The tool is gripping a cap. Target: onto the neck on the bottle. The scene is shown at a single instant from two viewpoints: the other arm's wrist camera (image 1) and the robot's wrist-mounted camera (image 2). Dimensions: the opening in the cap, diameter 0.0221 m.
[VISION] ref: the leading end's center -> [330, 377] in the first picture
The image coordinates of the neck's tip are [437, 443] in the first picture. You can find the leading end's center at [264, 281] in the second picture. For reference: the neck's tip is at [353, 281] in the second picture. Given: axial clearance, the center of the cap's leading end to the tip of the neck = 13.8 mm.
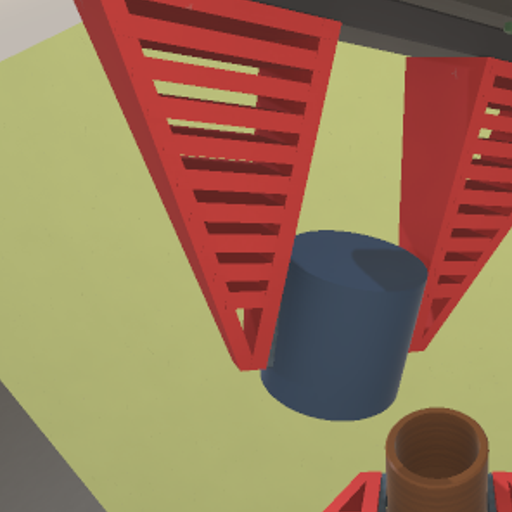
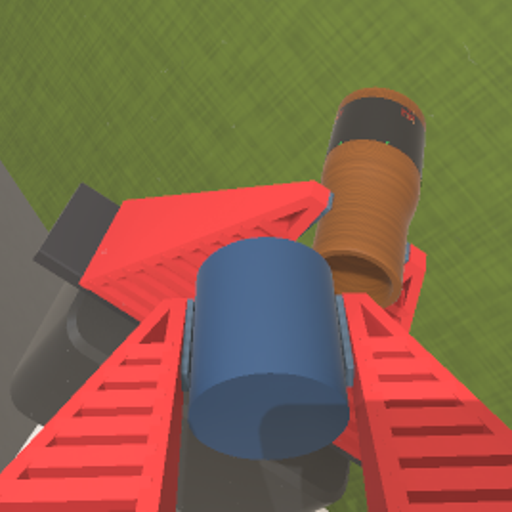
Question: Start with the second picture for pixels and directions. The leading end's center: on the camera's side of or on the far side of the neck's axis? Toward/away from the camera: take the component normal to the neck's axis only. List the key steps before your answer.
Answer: The second picture: leading end at [264, 281], neck at [353, 281]
The first picture: leading end at [330, 377], neck at [437, 443]
Let g be the gap along the axis, d the offset away from the second picture's camera, and s the offset to the right in the second picture
s ≈ -17.5 mm
In the second picture it looks 4.2 mm out along the axis: 0.82 g + 0.57 d + 0.04 s = 4.2
In the first picture it looks 11.4 mm out along the axis: 0.7 g - 0.64 d + 0.31 s = 11.4
Solving: g = 13.8 mm, d = -11.2 mm
So: camera's side
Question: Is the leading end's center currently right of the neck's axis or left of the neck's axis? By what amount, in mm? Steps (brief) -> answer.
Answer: Leading end at [264, 281], neck at [353, 281]
Gap along the axis ≈ 13.8 mm
Pushed straight on, it lands at [281, 224]
Its miss has a component of 83.5 px left
Scale that way ≈ 4.78 px/mm
Offset = 83.5 / 4.78 = 17.5 mm
So: 17.5 mm left
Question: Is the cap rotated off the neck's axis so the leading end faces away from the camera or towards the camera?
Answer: away
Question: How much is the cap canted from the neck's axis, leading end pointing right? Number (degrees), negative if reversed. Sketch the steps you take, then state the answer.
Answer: Leading end at [264, 281]
20 mm back along its center line: [267, 387]
If it were straight, that would be at [234, 383]
The difference has a component of 33.6 px right
At about 5.94 px/mm, that's 33.6 / 5.94 = 5.7 mm
Its back end leans asin(5.7 / 20) = 17° that way, so its leading end points left
So: -17
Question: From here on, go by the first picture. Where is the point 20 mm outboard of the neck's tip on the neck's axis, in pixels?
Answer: [437, 360]
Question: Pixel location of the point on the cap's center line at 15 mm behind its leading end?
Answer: [346, 307]
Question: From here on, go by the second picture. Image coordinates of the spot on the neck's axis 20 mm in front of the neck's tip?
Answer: [337, 372]
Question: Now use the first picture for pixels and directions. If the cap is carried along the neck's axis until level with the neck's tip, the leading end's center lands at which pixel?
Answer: [334, 433]
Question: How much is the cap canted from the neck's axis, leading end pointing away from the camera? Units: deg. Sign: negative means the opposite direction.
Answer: -8
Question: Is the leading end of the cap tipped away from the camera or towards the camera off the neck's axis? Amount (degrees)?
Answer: 8° towards
